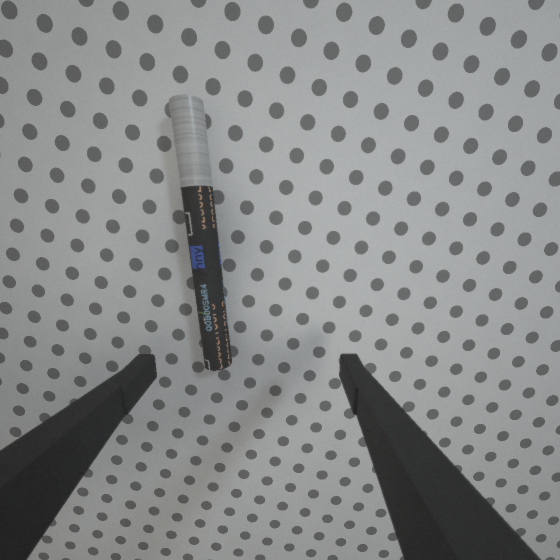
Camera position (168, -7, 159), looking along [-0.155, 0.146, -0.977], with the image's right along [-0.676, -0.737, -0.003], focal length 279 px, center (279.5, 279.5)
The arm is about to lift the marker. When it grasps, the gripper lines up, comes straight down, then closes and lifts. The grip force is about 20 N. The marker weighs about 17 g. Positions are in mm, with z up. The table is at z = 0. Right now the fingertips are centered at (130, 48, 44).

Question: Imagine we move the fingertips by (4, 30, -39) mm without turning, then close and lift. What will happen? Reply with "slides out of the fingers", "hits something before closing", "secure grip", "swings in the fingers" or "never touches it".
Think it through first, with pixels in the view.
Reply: Open fingertips: (146, 360) and (283, 359)
Their height above the table: 5 mm
Way in: clear.
The fingers overlap it by 11 mm from their tips.
Width at the pads: 15 mm
Once gripped, the pads press on it head-on.
Weight: about 17 g
Center of mass: (204, 245), 69 mm horizontally from the middle of where it's gripped
The pads can hold that.
Answer: secure grip

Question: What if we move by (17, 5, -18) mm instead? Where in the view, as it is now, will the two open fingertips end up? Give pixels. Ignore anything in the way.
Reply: (139, 331) and (302, 331)

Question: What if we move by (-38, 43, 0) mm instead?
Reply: (154, 470) and (321, 470)
